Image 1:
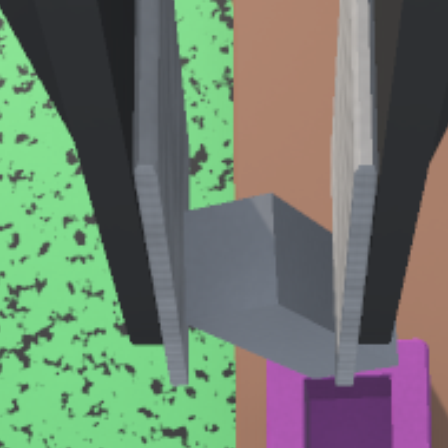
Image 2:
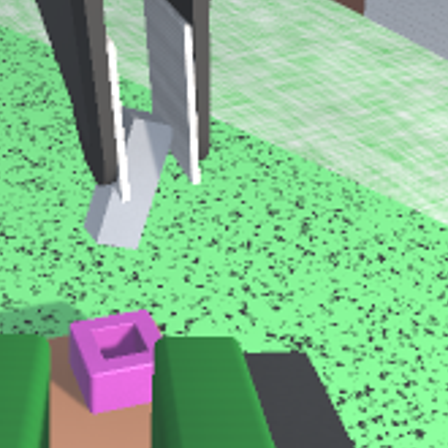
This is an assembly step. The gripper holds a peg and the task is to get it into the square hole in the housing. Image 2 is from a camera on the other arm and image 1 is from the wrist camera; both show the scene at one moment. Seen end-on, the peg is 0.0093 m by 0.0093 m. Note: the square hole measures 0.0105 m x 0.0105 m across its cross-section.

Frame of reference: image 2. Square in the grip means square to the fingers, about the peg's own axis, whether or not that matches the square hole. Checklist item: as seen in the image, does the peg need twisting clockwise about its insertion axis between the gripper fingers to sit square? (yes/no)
Yes
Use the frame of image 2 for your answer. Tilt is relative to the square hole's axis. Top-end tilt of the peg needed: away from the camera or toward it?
The top end needs tilting 14.8° toward the camera.
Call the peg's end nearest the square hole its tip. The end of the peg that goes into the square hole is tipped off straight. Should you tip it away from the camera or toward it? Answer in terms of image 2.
away
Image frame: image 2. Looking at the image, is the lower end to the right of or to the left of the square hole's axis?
left
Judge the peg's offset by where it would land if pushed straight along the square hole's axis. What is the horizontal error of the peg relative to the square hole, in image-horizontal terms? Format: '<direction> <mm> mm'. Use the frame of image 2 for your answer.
left 2.4 mm
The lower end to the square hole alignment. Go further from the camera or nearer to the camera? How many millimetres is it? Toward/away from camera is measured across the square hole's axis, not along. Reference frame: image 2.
further, 0.2 mm
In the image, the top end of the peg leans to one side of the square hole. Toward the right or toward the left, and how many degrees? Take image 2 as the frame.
Toward the right, 16.1°
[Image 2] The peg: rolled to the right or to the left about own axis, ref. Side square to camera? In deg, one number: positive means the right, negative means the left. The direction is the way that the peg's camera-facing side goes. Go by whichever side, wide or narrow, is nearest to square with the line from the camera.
24.5
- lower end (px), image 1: [353, 326]
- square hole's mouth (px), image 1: [348, 418]
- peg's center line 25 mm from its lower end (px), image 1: [238, 265]
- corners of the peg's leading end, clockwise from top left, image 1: [308, 288], [393, 273], [398, 365], [313, 379]
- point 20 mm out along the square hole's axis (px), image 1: [335, 355]
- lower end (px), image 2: [109, 237]
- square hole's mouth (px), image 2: [119, 340]
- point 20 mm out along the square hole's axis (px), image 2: [120, 270]
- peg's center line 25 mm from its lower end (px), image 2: [143, 127]
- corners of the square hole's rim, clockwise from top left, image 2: [91, 330], [134, 322], [148, 350], [104, 359]
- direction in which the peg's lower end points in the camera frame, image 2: [-0.27, 0.92, 0.29]
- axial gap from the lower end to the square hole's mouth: 28.6 mm
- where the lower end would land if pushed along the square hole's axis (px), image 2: [109, 341]
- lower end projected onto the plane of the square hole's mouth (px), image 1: [367, 421]
